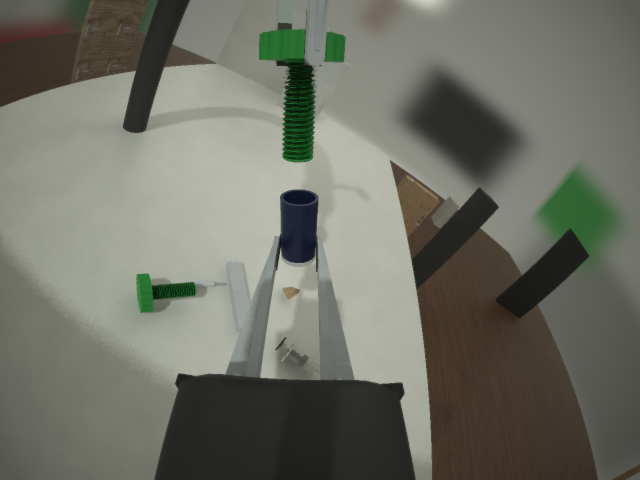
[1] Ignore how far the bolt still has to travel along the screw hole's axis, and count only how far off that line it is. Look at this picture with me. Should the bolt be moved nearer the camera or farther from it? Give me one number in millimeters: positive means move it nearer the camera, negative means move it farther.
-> +9.0 mm
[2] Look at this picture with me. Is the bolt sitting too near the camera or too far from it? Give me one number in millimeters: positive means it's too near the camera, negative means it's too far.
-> -9.0 mm
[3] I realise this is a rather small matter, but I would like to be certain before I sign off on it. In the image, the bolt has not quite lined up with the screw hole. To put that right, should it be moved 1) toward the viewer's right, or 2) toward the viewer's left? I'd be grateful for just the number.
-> 1
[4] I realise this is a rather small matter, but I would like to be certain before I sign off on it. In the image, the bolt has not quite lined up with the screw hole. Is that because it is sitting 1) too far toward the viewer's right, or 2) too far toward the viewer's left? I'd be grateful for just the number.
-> 2
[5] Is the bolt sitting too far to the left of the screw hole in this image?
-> Yes
